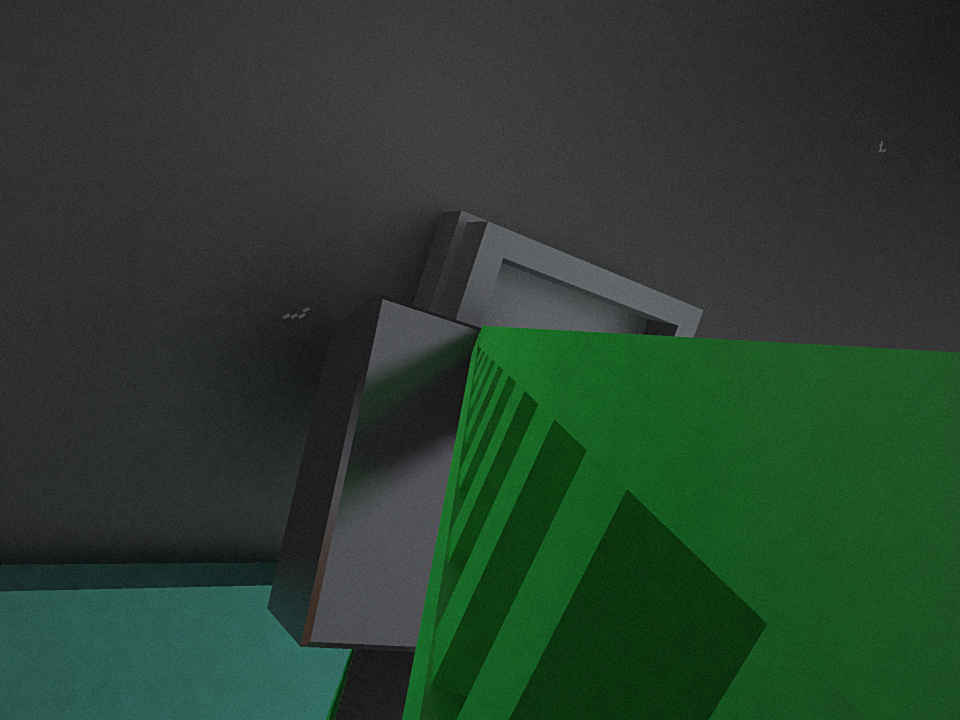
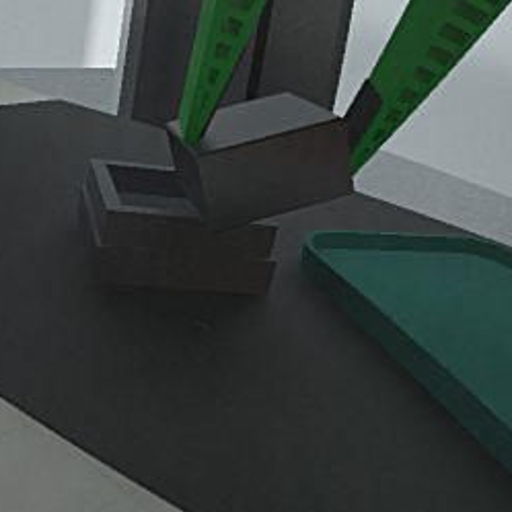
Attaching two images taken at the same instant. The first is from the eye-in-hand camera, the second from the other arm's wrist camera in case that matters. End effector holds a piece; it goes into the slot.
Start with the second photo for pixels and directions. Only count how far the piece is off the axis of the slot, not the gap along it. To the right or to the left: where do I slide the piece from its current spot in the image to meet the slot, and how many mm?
To the left, 30.7 mm
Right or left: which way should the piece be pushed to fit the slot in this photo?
It should be pushed to the left.
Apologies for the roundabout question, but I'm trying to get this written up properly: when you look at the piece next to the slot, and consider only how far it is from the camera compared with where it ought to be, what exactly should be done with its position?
Move it farther from the camera
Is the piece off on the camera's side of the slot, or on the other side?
the camera's side
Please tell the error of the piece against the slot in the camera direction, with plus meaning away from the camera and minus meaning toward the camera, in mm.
-22.4 mm
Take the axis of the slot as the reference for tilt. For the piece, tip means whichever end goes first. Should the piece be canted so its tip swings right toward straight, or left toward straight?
Left
